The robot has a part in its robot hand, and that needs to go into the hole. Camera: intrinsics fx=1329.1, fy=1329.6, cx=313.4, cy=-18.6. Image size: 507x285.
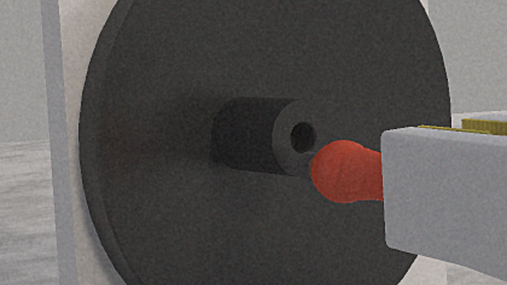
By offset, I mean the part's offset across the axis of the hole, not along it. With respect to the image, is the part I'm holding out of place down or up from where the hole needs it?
down
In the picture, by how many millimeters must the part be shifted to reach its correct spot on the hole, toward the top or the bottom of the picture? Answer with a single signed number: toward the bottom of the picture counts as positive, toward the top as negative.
-5.4 mm
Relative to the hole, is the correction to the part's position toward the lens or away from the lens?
Away from the lens
